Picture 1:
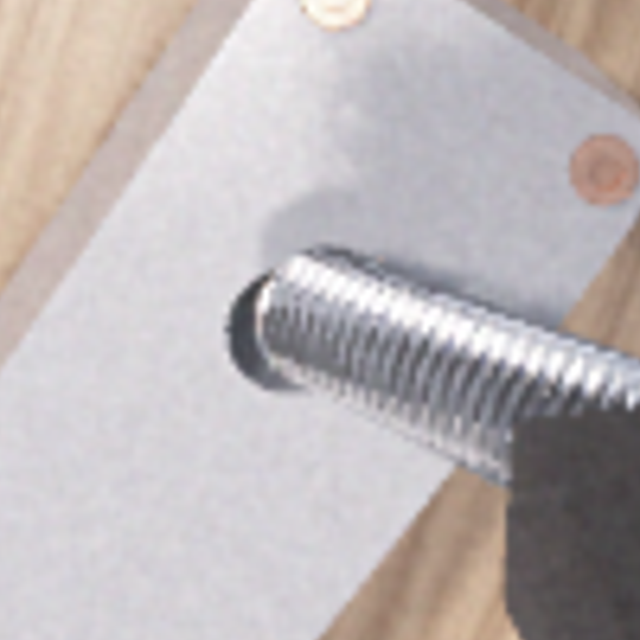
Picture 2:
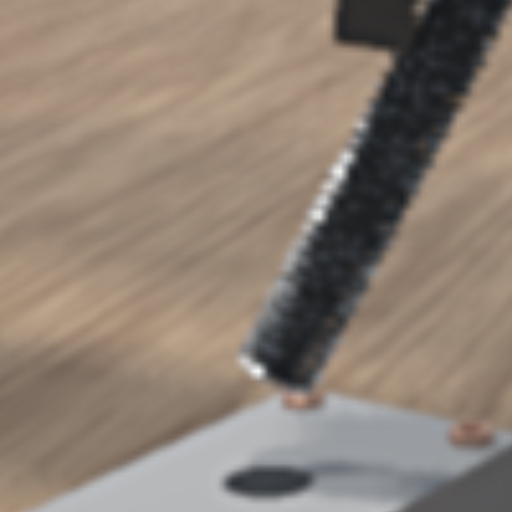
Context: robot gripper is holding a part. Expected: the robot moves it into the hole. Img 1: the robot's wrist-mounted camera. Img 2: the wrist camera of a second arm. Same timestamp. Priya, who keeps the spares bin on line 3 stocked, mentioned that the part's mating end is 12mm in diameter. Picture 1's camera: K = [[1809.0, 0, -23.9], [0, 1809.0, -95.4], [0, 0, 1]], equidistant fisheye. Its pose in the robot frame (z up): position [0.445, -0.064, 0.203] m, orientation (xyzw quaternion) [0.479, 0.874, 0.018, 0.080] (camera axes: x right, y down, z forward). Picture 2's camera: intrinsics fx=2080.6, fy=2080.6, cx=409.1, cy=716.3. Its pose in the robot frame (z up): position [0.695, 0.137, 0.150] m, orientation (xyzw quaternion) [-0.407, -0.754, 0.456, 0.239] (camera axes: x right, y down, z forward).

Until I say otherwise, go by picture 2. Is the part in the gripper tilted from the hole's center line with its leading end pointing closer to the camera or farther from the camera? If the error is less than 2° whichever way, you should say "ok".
ok
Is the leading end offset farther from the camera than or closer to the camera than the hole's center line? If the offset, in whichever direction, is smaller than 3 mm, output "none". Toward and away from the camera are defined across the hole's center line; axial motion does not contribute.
farther
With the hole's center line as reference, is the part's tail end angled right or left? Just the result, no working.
right
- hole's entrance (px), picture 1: (294, 331)
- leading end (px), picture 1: (313, 311)
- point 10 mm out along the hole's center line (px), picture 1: (299, 370)
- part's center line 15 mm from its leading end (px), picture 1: (417, 357)
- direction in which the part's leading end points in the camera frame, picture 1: [-0.37, -0.05, 0.93]
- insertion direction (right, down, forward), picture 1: [0.12, -0.11, 0.99]
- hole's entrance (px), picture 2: (268, 481)
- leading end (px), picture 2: (274, 375)
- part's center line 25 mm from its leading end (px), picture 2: (359, 211)
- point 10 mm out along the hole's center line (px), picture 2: (265, 411)
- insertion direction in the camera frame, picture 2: [0.01, 0.88, 0.47]
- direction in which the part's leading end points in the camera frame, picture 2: [-0.47, 0.80, 0.38]
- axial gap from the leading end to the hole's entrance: 1.3 cm
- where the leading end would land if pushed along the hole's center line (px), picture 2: (277, 464)
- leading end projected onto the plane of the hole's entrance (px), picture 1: (305, 264)
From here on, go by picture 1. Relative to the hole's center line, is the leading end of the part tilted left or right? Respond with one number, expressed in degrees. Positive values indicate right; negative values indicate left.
-29
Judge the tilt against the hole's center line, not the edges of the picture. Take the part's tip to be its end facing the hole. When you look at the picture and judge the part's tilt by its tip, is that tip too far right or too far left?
The tip is too far left.
